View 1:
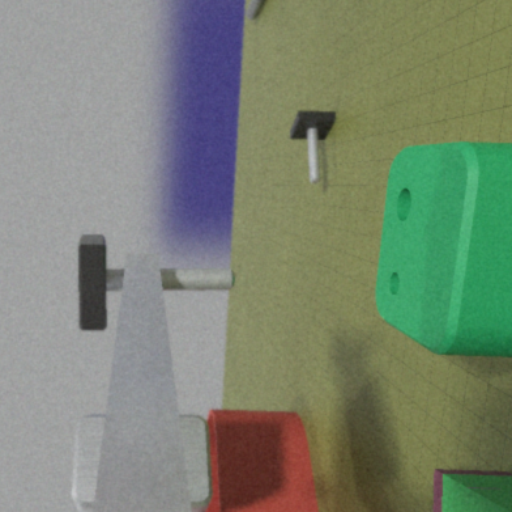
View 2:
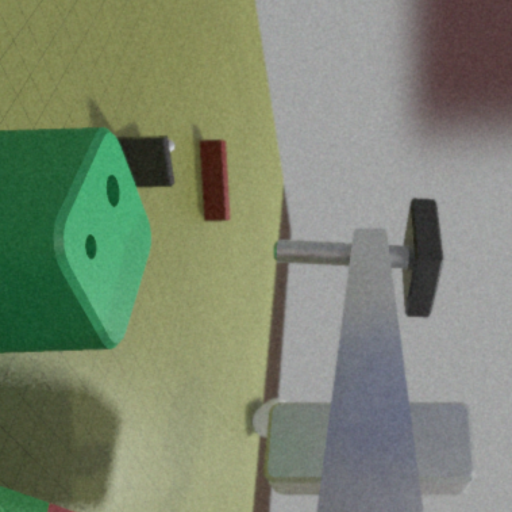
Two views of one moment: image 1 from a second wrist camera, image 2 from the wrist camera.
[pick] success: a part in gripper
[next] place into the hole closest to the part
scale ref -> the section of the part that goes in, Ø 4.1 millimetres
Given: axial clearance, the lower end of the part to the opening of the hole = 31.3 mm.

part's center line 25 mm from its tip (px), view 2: (414, 257)
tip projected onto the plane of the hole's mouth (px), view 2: (97, 256)
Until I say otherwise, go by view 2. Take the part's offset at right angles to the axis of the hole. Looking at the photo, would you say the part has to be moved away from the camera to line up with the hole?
No
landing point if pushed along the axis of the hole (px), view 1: (400, 284)
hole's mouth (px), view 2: (91, 246)
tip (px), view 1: (233, 279)
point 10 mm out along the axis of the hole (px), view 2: (149, 245)
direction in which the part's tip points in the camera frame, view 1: [1.00, -0.01, 0.08]
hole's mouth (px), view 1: (394, 283)
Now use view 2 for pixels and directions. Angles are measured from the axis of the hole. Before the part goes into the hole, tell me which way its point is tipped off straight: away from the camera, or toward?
Toward
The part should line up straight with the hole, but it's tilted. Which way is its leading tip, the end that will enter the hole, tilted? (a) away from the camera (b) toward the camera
b
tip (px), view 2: (274, 250)
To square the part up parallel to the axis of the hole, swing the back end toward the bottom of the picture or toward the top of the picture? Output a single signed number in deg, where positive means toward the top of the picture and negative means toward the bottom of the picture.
5
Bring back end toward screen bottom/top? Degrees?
Toward screen top, 5°
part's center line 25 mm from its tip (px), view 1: (99, 280)
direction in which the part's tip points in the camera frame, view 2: [-1.00, -0.05, -0.06]
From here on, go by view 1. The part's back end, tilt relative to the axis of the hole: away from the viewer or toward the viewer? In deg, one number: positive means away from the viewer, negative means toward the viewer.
-5
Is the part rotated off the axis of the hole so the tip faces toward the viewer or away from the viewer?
away
